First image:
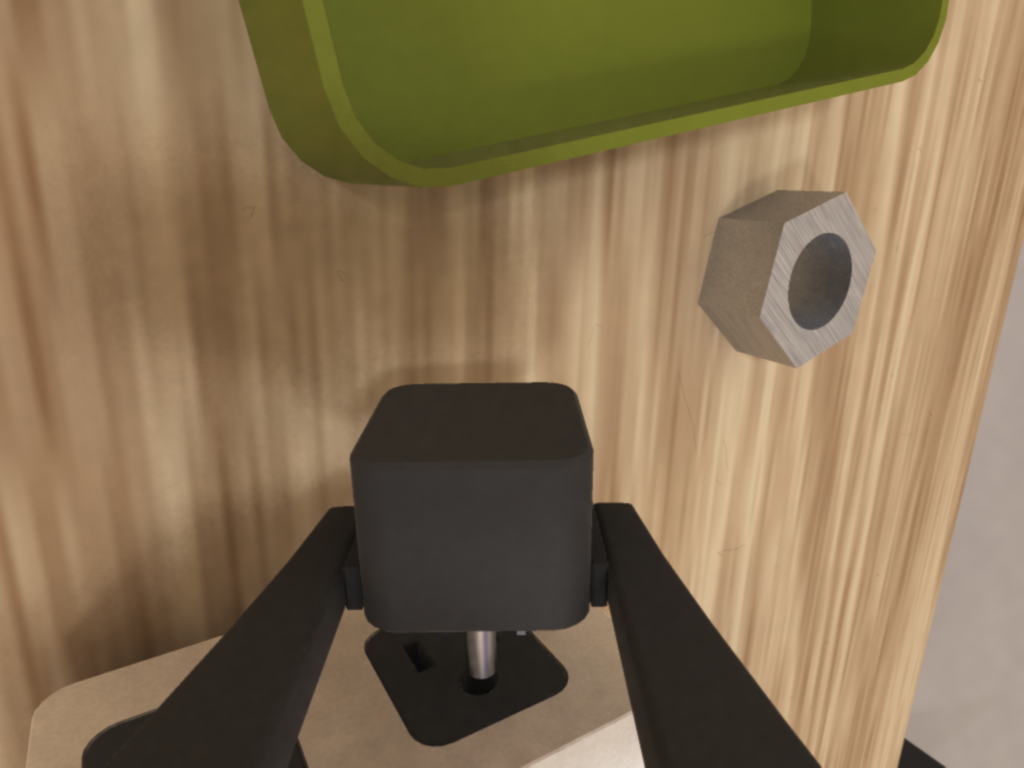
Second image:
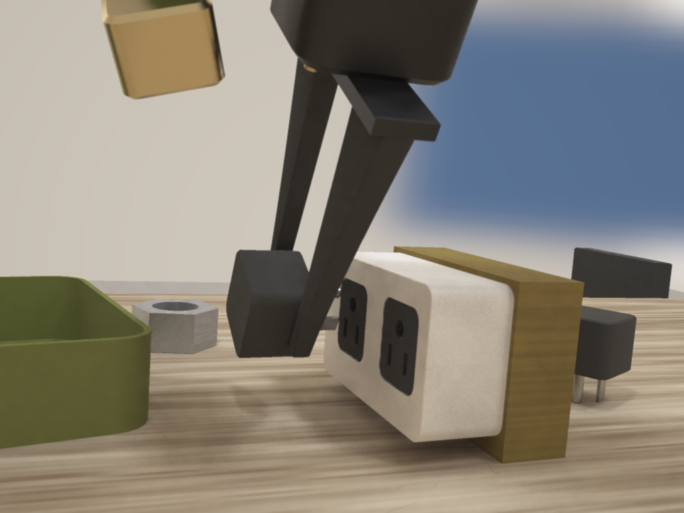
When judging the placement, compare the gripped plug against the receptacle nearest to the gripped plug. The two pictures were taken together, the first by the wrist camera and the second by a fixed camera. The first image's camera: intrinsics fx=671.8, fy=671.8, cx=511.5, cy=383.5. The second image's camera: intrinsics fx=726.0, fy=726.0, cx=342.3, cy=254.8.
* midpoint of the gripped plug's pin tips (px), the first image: [483, 645]
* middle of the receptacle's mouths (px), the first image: [462, 659]
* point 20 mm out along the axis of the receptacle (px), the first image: [458, 560]
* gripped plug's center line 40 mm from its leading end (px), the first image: [476, 420]
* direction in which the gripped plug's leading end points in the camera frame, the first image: [0.01, 0.95, 0.31]
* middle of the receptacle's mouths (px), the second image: [351, 318]
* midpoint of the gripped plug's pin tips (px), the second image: [335, 303]
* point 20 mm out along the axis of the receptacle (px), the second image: [305, 319]
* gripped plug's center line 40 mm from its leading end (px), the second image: [239, 303]
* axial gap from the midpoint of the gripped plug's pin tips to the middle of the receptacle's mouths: 7.0 mm
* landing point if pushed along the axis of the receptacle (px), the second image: [351, 303]
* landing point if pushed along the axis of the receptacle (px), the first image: [484, 679]
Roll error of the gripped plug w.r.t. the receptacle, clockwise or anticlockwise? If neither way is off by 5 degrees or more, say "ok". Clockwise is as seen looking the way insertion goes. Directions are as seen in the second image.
clockwise
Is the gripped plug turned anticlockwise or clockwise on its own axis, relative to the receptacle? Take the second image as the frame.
clockwise
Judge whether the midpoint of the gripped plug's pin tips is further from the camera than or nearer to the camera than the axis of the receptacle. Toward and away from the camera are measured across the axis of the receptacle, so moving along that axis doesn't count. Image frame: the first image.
nearer
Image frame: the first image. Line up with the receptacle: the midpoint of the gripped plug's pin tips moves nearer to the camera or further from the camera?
further
